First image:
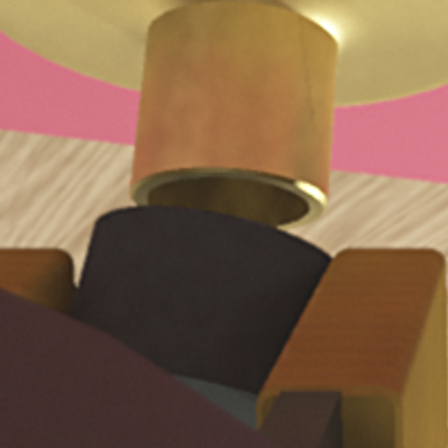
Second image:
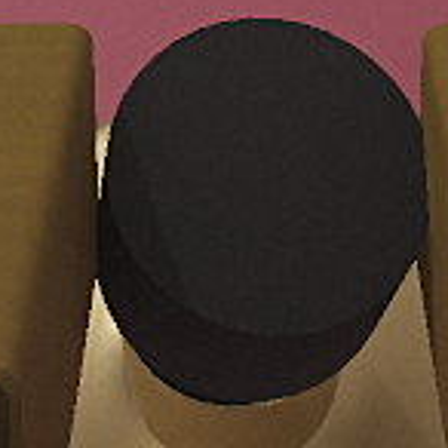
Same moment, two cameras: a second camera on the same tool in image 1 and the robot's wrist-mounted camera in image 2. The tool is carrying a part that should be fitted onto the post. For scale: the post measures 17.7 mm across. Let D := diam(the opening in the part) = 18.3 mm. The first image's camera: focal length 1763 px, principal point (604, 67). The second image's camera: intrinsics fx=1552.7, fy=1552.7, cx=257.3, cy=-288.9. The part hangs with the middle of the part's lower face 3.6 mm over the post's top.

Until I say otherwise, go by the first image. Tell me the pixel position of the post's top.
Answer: (229, 204)
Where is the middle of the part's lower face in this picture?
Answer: (219, 248)
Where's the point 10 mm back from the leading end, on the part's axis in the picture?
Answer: (194, 355)
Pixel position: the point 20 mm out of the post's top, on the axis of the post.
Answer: (209, 424)
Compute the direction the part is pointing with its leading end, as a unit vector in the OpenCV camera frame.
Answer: [0.14, -0.91, 0.40]
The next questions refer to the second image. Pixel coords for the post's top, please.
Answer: (231, 288)
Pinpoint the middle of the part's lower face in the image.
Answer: (243, 245)
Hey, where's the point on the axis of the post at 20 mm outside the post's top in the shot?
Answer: (228, 176)
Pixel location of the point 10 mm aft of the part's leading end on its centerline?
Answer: (262, 191)
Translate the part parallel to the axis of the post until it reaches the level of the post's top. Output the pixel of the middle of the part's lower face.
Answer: (244, 263)
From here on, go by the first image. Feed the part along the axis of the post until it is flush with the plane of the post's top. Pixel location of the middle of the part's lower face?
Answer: (223, 211)
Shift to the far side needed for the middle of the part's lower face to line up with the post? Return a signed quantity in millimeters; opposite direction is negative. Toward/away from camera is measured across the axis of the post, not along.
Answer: -2.0
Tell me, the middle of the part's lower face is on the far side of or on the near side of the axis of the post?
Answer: Far side
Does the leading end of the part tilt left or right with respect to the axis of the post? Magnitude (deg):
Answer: 8 deg right
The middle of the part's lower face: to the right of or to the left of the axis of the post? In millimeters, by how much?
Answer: 0.5 mm left
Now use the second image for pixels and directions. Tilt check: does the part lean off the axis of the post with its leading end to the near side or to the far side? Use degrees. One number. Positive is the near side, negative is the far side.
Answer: -1
